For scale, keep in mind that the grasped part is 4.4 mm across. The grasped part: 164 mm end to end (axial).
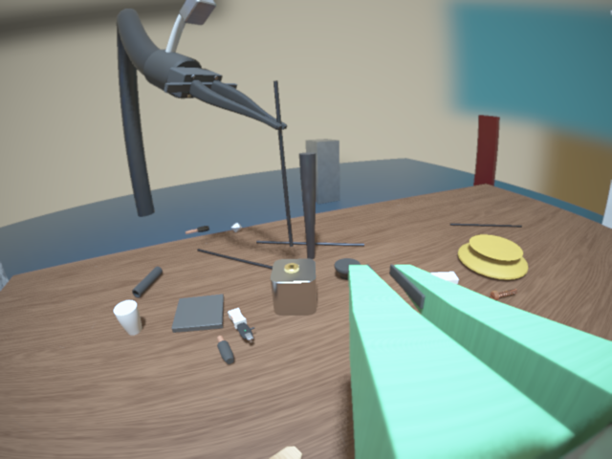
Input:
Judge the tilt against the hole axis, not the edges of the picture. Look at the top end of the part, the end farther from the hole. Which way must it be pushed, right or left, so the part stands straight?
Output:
Right
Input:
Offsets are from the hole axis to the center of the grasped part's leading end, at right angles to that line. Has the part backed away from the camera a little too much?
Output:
Yes
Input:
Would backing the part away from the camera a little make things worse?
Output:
Yes
